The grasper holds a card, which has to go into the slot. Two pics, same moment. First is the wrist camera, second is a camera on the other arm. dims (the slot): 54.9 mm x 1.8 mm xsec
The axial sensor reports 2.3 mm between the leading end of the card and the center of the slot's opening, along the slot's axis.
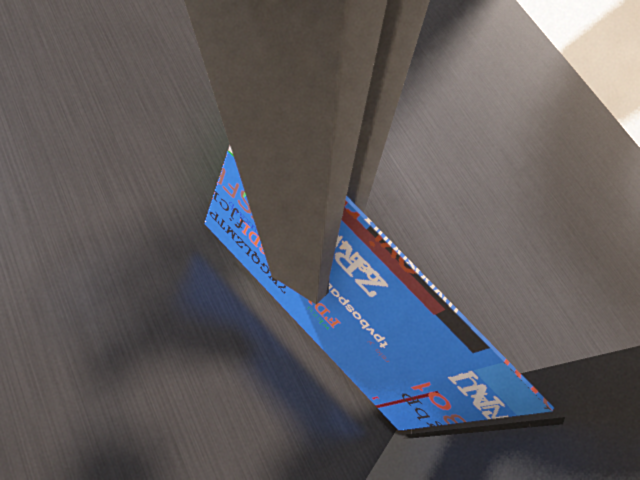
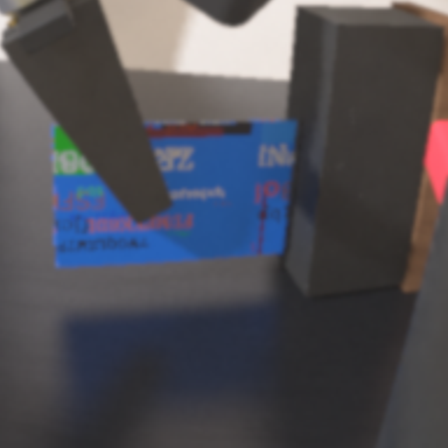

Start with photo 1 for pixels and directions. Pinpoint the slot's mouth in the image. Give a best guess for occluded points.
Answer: (466, 430)
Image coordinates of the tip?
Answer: (459, 421)
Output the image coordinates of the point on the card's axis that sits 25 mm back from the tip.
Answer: (387, 346)
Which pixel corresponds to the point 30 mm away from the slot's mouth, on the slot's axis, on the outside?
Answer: (379, 339)
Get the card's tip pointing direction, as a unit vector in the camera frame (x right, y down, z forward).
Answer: [0.69, 0.72, -0.07]
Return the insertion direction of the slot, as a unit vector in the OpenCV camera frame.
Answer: [0.69, 0.72, -0.07]
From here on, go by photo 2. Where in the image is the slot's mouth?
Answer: (295, 188)
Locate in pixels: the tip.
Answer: (289, 188)
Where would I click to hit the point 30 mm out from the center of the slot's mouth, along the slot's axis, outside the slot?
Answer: (217, 193)
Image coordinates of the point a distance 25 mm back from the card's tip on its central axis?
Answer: (224, 192)
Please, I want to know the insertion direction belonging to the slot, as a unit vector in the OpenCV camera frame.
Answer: [0.96, -0.01, 0.29]
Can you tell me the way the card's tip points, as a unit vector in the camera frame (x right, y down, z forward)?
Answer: [0.96, -0.01, 0.29]
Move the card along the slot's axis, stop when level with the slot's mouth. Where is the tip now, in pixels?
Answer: (295, 188)
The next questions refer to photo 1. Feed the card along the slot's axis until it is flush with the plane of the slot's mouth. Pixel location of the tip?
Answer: (466, 429)
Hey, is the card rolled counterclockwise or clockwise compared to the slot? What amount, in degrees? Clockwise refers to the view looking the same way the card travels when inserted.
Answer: 0°
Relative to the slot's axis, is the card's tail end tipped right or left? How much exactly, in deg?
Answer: 0°
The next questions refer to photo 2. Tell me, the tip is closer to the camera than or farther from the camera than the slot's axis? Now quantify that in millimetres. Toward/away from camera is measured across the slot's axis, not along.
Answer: 0.4 mm farther
